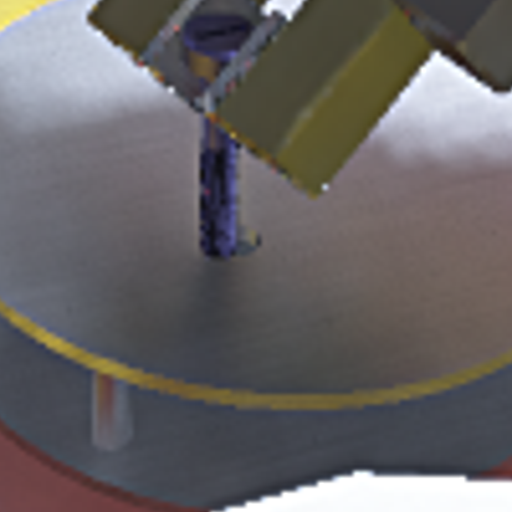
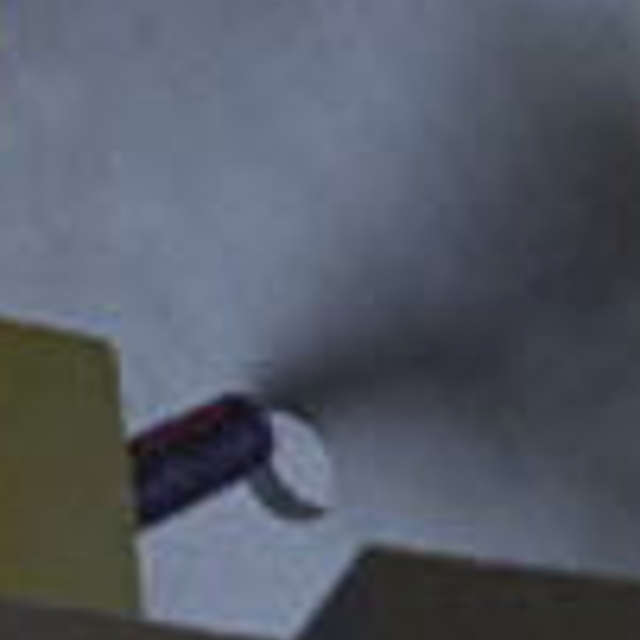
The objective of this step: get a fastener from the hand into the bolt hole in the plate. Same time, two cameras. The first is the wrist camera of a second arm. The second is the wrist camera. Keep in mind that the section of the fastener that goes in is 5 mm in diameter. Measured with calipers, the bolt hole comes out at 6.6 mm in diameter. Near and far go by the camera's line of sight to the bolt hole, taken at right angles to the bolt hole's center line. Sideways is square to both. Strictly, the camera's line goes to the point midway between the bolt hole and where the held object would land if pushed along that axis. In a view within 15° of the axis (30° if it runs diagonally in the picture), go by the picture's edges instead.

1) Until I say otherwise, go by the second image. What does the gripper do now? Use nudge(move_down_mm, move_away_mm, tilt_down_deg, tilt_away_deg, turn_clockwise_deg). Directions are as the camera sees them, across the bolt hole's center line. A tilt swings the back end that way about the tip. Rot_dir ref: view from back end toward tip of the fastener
nudge(2.8, -1.2, 2, -1, 0)
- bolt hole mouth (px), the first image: (235, 240)
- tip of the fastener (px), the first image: (219, 248)
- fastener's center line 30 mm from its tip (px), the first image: (220, 66)
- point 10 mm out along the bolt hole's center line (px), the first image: (239, 181)
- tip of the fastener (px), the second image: (243, 432)
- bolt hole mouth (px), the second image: (285, 468)
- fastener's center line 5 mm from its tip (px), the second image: (180, 463)
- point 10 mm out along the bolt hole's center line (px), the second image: (162, 538)
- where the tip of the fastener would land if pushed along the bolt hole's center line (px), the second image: (246, 431)
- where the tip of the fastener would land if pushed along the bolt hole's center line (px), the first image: (219, 249)
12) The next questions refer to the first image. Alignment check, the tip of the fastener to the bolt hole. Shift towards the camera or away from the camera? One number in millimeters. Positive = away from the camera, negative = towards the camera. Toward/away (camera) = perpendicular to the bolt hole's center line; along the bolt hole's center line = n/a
2.2
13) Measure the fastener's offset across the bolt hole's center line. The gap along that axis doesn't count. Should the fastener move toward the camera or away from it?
away
